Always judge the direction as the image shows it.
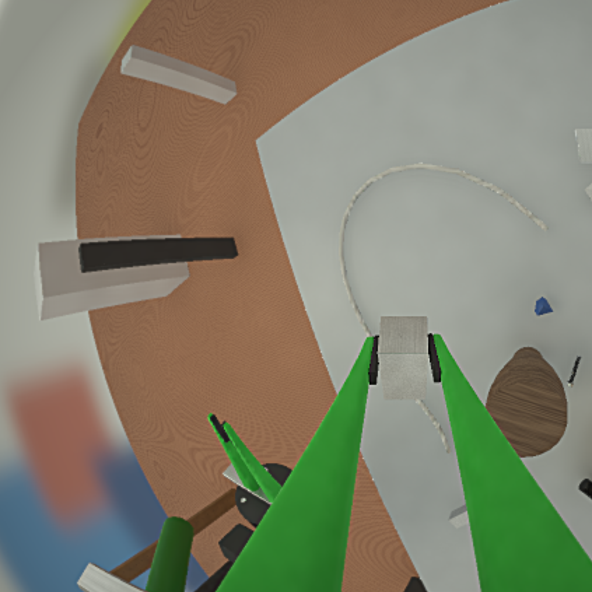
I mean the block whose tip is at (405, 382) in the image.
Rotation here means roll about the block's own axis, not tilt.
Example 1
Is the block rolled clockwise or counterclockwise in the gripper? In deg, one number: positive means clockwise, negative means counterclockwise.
3
